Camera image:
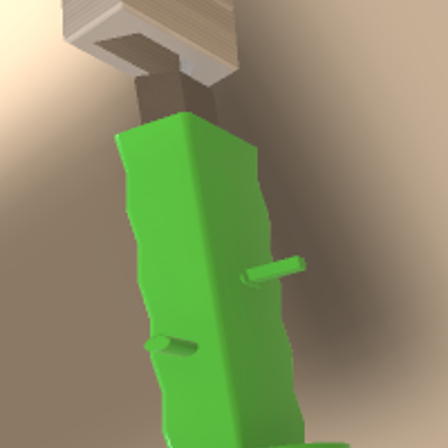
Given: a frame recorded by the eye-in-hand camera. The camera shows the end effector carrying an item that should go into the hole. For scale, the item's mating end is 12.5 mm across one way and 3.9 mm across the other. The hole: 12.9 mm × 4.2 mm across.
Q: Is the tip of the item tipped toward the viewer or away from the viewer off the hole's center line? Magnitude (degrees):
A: Toward, 13°
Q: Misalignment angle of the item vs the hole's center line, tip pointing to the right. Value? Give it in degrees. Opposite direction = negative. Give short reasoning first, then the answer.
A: Tip at [178, 85]
30 mm back along its center line: [227, 372]
If it were straight, that would be at [197, 356]
The difference has a component of 30.0 px to the right
At about 10.21 px/mm, that's 30.0 / 10.21 = 2.9 mm
Its tail end leans asin(2.9 / 30) = 6° that way, so its tip points to the left
Final answer: -6
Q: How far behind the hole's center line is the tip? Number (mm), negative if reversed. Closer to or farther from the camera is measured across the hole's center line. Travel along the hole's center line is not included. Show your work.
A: Tip at [178, 85], hole at [153, 58]
Gap along the axis ≈ 1.7 mm
Pushed straight in, it lands at [177, 71]
Its miss has a component of 15.0 px away from the viewer
Scale that way ≈ 5.72 px/mm
Offset = 15.0 / 5.72 = 2.6 mm
Final answer: 2.6
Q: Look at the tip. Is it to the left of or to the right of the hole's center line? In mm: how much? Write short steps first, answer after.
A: Tip at [178, 85], hole at [153, 58]
Gap along the axis ≈ 1.7 mm
Pushed straight in, it lands at [177, 71]
Its miss has a component of 24.0 px to the right
Scale that way ≈ 9.86 px/mm
Offset = 24.0 / 9.86 = 2.4 mm
Final answer: Right, 2.4 mm
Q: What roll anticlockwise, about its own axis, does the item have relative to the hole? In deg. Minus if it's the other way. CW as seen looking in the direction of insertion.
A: -16
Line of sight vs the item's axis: 70°
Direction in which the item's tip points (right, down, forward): [-0.16, -0.98, 0.08]
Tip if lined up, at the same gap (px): [153, 72]
